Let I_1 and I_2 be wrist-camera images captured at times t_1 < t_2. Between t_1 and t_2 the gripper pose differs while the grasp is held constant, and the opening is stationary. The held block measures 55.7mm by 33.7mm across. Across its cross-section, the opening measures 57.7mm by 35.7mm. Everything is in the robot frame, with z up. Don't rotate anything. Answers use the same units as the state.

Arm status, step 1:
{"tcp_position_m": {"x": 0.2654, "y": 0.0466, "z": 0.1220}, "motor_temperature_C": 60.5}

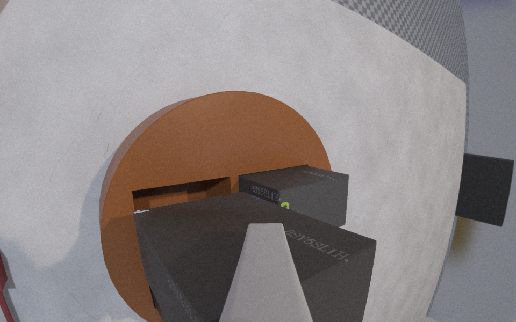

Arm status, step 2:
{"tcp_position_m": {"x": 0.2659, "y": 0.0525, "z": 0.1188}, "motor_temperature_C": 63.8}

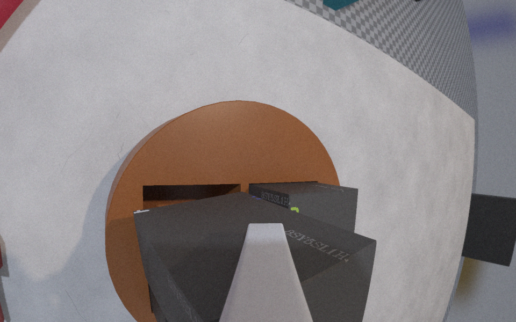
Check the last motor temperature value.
63.8 C
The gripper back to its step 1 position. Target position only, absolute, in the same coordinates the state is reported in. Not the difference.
{"x": 0.2654, "y": 0.0466, "z": 0.1220}
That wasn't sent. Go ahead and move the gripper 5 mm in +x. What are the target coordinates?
{"x": 0.2709, "y": 0.0525, "z": 0.1188}
